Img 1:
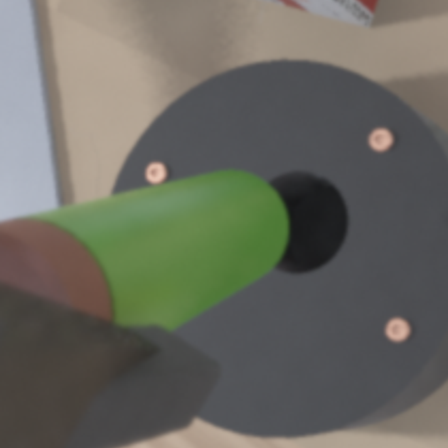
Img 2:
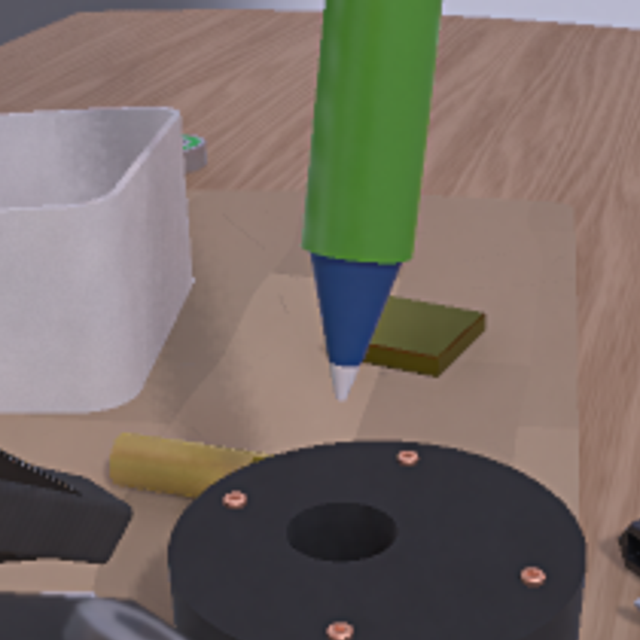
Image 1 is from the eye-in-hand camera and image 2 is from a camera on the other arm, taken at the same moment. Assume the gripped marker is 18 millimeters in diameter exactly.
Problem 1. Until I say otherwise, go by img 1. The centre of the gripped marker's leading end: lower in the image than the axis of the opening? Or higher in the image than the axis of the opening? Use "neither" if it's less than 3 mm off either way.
neither
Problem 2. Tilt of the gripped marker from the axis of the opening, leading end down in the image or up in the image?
Up
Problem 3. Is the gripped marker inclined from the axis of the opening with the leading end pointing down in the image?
No
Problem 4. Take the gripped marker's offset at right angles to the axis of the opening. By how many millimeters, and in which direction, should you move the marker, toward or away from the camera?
2 mm away from the camera
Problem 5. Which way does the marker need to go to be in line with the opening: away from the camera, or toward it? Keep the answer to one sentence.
It needs to go away from the camera.
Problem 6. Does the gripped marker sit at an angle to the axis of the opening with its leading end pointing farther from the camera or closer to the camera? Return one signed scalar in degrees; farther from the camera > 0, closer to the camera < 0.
+9.3
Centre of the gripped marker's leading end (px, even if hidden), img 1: (263, 214)
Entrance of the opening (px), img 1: (297, 222)
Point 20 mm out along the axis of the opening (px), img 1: (263, 212)
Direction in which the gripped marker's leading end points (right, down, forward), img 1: [0.34, -0.14, 0.93]
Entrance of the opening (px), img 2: (341, 530)
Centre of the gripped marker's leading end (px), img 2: (340, 398)
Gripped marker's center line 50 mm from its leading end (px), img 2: (373, 96)
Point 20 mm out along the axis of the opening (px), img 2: (339, 428)
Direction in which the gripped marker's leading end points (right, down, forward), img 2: [-0.09, 0.88, 0.46]
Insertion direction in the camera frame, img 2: [0.04, 0.80, 0.60]
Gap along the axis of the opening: 25 mm
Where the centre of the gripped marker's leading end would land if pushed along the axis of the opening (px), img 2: (343, 525)
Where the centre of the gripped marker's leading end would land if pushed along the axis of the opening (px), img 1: (305, 226)
